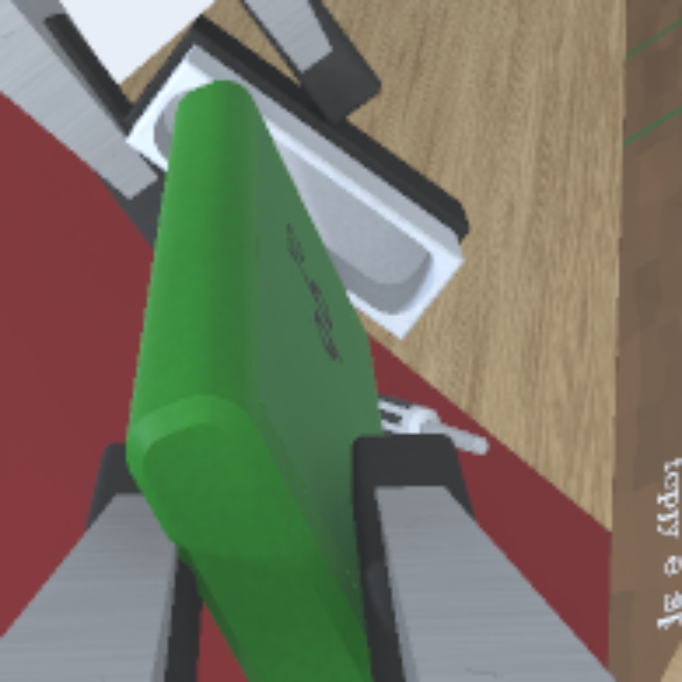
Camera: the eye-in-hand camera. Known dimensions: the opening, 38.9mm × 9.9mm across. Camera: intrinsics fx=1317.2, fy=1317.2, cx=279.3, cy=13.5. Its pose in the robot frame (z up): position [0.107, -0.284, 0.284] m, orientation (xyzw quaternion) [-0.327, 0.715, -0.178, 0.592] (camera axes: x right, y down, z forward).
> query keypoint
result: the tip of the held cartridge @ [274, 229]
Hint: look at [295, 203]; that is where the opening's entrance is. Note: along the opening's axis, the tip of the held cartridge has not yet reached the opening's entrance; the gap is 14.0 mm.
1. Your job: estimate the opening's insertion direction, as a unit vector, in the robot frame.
[0.99, 0.00, -0.16]
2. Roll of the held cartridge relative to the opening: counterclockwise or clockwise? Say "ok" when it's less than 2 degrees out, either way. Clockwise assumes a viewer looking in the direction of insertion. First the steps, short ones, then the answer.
Across its leading end, its midline runs from [249, 239] to [300, 218]
Matched to the opening, that would run from [258, 250] to [291, 208]
So it's rolled about 30° clockwise
Answer: clockwise
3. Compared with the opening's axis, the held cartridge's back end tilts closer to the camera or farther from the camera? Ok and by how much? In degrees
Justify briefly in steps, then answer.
If it were straight, the held cartridge would be seen about 18° from end-on
It's seen about 26° from end-on
Its back end leans 26 - 18 = 8° farther from the camera, so its leading end points closer to the camera
Answer: 8 degrees farther
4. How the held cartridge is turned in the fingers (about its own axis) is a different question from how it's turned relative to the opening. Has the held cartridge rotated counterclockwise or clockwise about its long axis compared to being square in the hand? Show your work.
Across its leading end, its midline runs from [249, 239] to [300, 218]
Square in the fingers, that would run from [246, 230] to [303, 228]
So it's rolled about 23° counterclockwise
Answer: counterclockwise
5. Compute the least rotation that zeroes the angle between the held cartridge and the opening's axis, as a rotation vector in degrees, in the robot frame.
[1, 8, 4]
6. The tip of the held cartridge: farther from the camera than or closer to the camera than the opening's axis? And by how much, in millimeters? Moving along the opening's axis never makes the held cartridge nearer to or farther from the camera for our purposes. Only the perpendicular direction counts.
1.1 mm closer
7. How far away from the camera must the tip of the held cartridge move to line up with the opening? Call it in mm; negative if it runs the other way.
1.1
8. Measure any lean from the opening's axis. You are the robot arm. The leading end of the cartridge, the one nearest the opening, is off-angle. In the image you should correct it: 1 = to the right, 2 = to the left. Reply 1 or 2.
1
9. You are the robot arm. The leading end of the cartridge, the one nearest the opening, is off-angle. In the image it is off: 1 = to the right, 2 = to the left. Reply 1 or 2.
2
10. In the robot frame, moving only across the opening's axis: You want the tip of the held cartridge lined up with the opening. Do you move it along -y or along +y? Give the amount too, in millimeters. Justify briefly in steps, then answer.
Move right ≈ 2.1 mm, along [-0.12, -0.62, -0.78]
Move farther from the camera ≈ 1.1 mm, along [-0.10, 0.79, -0.61]
y: 2.1 × -0.62 + 1.1 × 0.79 = -0.4 mm
Answer: 0.4 mm -y
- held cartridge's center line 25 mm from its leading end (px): [279, 352]
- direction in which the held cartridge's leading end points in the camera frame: [-0.02, -0.29, 0.96]
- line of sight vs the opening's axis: 17 degrees
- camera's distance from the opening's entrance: 16.0 cm
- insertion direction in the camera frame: [0.03, -0.15, 0.99]
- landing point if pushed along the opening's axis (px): [278, 192]
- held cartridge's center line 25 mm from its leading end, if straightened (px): [265, 315]
